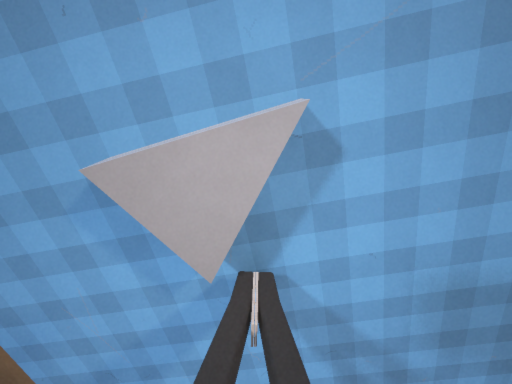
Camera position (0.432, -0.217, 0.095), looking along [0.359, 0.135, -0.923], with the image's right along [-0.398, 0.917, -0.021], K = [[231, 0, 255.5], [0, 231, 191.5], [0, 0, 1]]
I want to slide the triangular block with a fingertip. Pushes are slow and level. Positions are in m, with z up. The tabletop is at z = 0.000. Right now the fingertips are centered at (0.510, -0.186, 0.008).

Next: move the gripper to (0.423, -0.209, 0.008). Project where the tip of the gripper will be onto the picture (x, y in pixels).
(293, 80)

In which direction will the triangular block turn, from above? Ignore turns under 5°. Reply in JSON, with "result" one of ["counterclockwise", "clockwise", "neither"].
{"result": "counterclockwise"}
